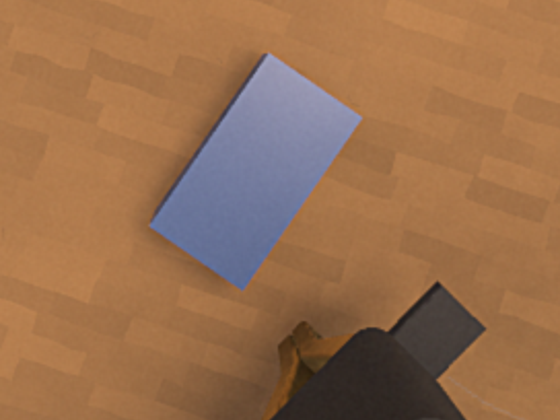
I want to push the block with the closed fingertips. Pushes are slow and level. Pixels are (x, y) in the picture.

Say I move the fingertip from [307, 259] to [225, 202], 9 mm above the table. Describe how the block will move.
It slides, and turns clockwise by about 30° (seen from above).
